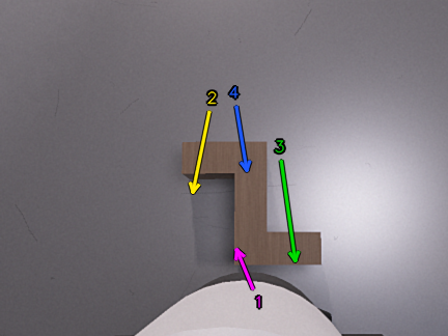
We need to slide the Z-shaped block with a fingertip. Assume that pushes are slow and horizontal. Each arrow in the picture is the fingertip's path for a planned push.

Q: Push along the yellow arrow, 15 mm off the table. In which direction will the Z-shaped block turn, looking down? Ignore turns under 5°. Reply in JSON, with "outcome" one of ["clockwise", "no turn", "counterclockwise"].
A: {"outcome": "counterclockwise"}
